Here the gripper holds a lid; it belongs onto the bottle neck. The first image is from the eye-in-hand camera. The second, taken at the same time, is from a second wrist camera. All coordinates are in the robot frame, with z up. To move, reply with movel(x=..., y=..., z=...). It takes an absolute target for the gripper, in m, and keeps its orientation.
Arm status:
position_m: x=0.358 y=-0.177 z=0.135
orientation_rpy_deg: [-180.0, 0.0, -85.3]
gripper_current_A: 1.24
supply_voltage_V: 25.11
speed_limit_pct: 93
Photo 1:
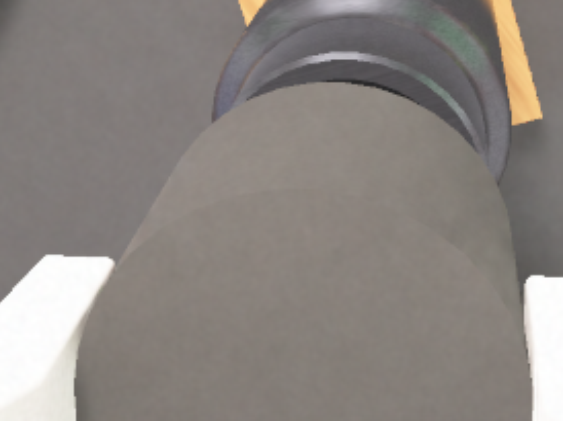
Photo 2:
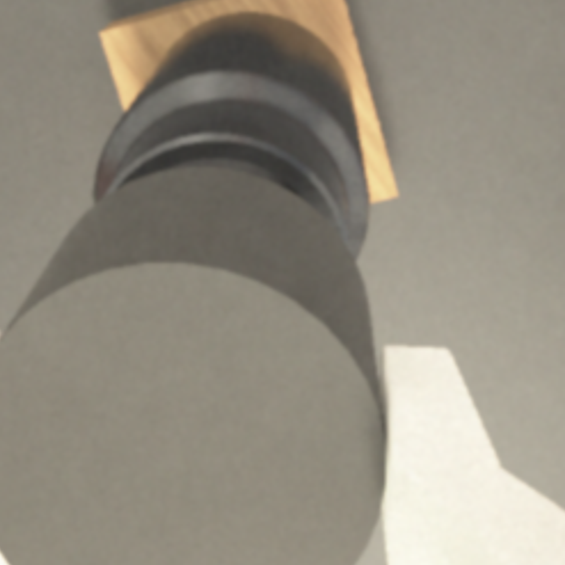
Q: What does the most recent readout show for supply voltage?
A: 25.11 V
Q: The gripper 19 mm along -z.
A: movel(x=0.358, y=-0.177, z=0.116)
